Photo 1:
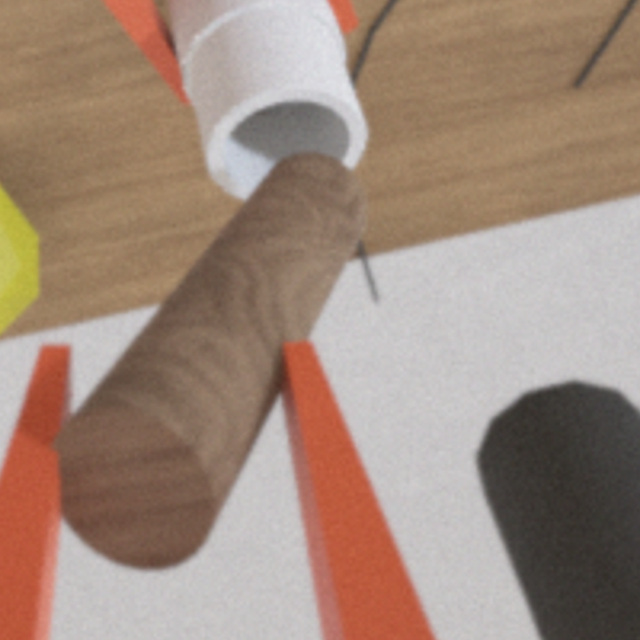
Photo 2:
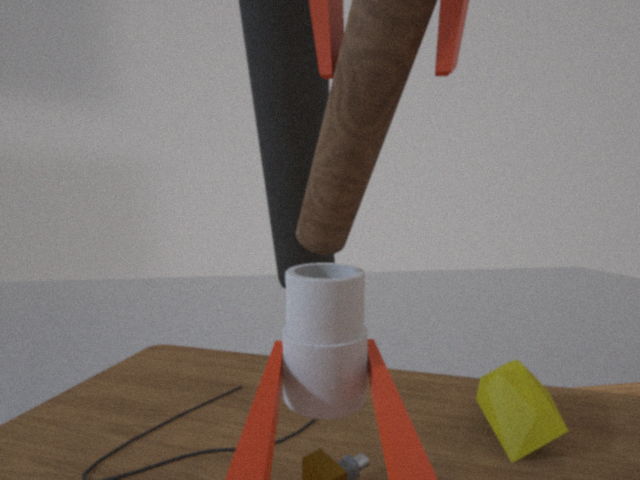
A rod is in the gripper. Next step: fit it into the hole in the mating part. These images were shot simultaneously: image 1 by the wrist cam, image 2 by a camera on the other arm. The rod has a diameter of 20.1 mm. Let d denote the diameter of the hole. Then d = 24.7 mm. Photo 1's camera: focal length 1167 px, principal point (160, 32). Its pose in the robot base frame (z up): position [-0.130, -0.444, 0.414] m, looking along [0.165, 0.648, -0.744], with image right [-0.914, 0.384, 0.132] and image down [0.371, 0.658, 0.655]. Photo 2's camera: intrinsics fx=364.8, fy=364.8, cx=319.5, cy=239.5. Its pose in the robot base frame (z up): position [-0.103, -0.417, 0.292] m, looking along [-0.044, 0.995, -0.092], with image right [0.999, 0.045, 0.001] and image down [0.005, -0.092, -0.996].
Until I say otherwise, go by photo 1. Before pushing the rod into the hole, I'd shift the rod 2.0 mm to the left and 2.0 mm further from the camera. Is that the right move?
No. That move goes the wrong way. Swing the rod's tail end 18.5° to the right and 32.3° further from the camera, pivoting on its leading end. Shift the rod 2.0 mm to the left and 2.0 mm nearer to the camera. Then guide it straight in.
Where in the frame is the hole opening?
(286, 148)
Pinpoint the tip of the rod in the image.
(313, 204)
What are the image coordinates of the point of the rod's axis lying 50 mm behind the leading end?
(234, 327)
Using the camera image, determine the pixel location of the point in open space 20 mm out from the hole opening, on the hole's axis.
(308, 228)
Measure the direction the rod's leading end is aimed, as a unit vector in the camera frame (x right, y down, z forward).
[0.35, -0.22, 0.91]
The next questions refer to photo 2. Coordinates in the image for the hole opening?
(325, 270)
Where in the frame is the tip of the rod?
(321, 236)
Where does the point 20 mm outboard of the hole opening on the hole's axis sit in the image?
(325, 219)
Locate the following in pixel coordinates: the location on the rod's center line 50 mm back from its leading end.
(358, 116)
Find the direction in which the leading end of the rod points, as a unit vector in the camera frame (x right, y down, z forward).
[-0.22, 0.72, 0.66]
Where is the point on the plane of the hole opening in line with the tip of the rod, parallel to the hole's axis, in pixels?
(321, 269)
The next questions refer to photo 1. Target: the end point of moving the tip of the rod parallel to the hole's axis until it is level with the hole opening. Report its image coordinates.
(298, 153)
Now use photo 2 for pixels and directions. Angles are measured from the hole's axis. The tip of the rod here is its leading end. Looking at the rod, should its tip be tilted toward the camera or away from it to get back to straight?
toward
